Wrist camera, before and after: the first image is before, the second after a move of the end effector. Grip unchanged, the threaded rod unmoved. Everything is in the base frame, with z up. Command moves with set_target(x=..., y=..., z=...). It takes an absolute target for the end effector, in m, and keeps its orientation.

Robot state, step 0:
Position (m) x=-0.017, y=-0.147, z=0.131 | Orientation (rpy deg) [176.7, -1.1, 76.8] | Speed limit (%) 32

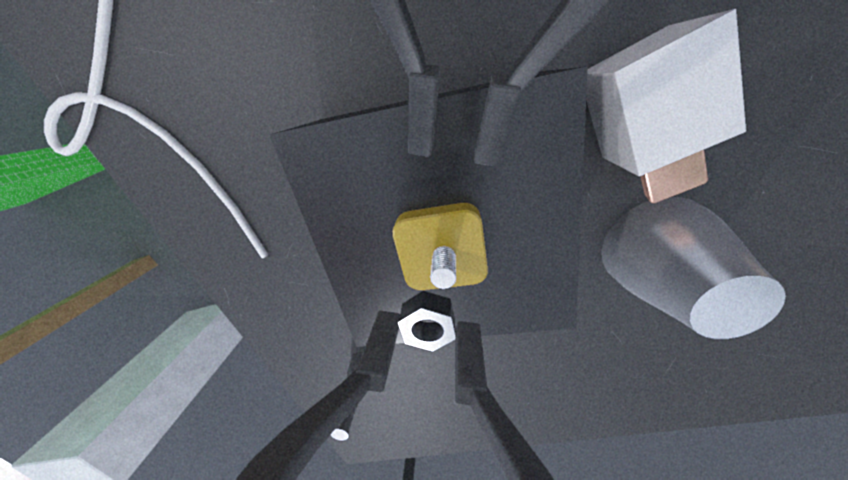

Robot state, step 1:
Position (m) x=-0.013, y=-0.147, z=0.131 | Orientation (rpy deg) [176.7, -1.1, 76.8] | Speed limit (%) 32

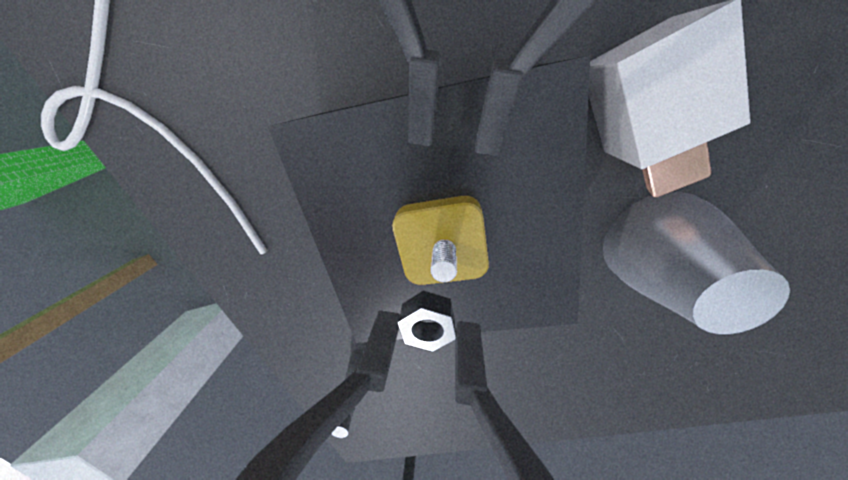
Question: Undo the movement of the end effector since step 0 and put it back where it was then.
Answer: set_target(x=-0.017, y=-0.147, z=0.131)
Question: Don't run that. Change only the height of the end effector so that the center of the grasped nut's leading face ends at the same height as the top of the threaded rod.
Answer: set_target(x=-0.013, y=-0.147, z=0.108)
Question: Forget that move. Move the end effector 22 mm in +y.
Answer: set_target(x=-0.013, y=-0.125, z=0.131)
